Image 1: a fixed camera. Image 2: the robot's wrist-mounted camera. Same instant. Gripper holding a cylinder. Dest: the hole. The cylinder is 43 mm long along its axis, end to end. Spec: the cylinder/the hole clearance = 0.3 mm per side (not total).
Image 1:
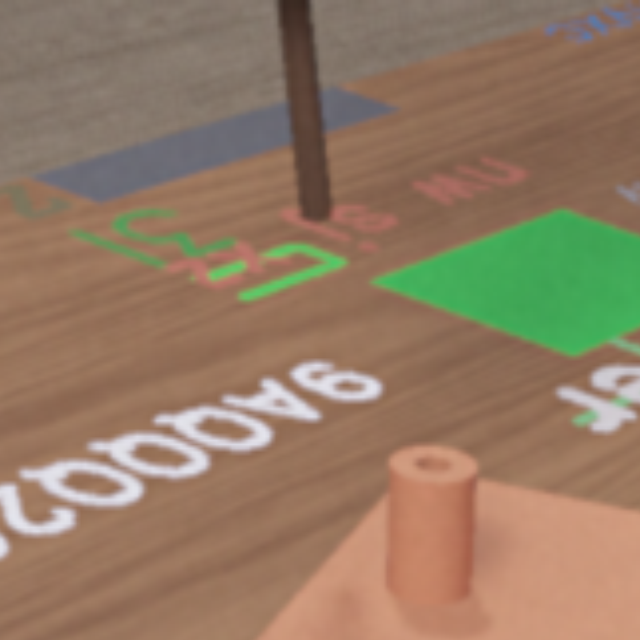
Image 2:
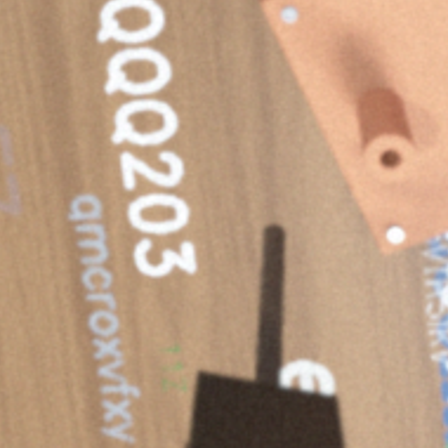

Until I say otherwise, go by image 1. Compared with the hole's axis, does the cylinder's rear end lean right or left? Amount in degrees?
6° left
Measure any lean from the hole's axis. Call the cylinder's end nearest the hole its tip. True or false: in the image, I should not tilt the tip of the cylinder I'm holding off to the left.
False
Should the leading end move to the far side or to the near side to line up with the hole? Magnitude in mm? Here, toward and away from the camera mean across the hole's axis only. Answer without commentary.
20 mm to the near side
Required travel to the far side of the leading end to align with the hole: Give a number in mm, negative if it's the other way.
-20
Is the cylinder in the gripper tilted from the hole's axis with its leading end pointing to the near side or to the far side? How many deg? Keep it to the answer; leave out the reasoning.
4° to the far side
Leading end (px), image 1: (316, 215)
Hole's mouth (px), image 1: (433, 464)
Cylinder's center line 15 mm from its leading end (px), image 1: (305, 111)
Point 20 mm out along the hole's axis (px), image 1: (438, 329)
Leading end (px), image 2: (274, 233)
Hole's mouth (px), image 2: (390, 159)
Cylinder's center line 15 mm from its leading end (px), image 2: (271, 306)
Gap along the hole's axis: 27 mm
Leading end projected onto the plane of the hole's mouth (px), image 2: (275, 143)
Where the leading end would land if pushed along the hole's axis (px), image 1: (313, 397)
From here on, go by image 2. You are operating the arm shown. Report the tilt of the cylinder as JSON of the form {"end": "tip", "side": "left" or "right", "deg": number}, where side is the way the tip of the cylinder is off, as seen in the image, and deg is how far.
{"end": "tip", "side": "right", "deg": 2}
